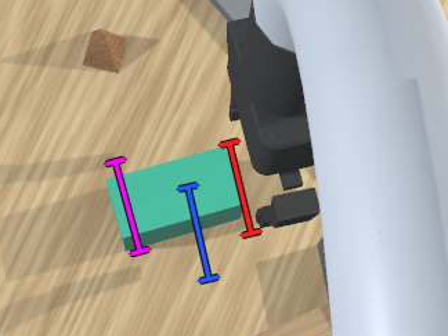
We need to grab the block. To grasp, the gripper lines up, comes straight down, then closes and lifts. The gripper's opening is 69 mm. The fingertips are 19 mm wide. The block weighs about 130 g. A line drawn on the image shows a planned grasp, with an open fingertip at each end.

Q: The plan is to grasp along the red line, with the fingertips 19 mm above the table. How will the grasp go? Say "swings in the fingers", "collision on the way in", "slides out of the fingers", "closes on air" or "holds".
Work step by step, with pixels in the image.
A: Open fingertips: (229, 143) and (251, 233)
Way in: clear.
The fingers overlap it by 19 mm from their tips.
Width at the pads: 43 mm
Once gripped, the pads press on it head-on.
Weight: about 130 g
Center of mass: (174, 199), 43 mm horizontally from the middle of where it's gripped
The pads can hold that.
Answer: holds
